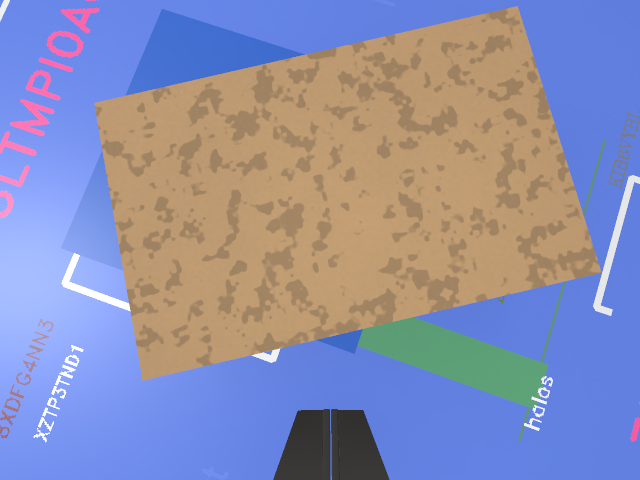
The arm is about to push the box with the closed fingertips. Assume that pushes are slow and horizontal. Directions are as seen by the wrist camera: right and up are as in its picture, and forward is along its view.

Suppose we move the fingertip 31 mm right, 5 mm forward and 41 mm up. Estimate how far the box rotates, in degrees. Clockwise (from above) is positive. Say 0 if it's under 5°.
-22

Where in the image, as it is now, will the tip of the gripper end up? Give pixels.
(475, 222)

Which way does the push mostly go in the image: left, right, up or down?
up

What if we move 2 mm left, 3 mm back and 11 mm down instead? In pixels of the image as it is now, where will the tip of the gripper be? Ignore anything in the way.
(322, 476)
